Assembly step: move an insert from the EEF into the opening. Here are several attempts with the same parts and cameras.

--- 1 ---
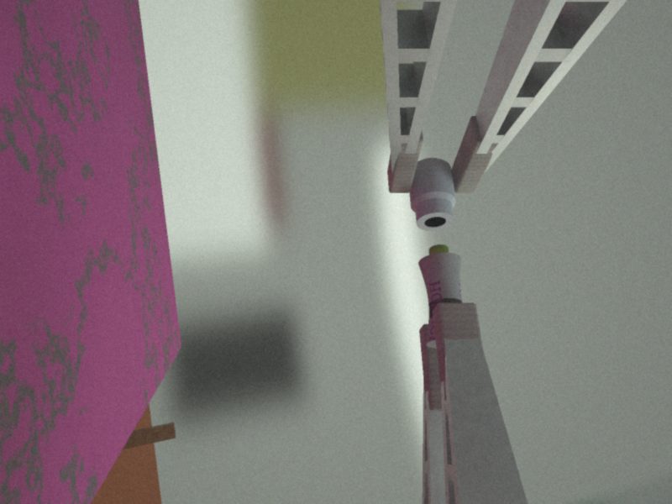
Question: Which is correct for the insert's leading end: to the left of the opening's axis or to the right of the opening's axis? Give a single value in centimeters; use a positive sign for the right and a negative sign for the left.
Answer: 0.00
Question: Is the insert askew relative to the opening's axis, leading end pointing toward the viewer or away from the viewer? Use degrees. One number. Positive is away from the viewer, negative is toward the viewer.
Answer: 0

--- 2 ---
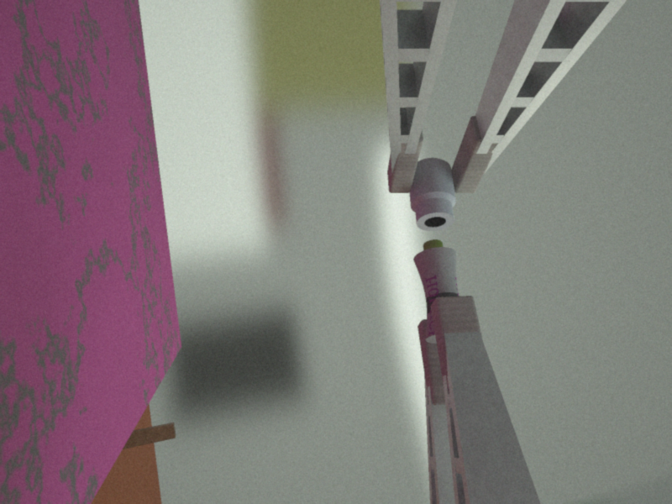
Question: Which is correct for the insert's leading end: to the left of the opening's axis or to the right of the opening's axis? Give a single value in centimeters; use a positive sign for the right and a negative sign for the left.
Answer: -0.18
